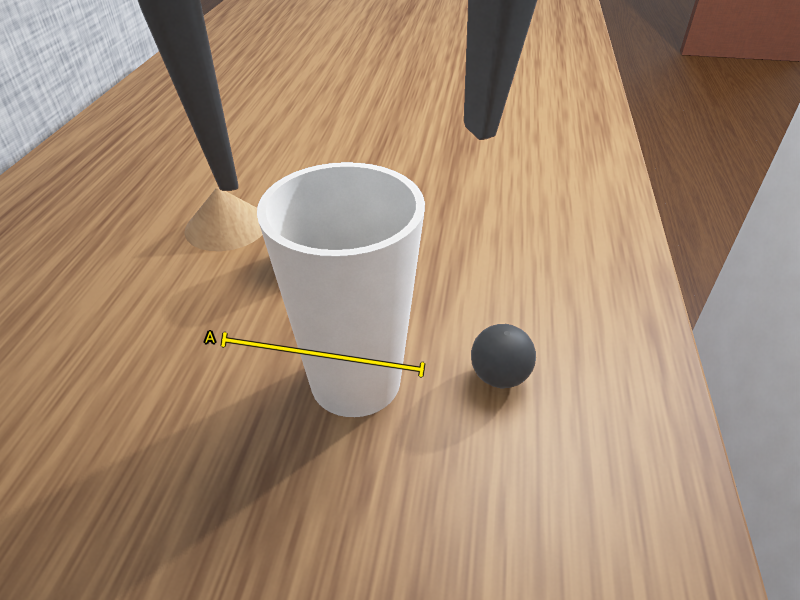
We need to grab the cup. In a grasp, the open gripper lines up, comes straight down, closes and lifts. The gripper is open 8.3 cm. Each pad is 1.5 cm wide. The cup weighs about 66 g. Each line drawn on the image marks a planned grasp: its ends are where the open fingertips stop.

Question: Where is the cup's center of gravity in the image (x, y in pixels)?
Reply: (349, 306)

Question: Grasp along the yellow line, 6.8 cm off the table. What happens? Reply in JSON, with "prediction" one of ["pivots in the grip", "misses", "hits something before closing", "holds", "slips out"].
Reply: {"prediction": "slips out"}
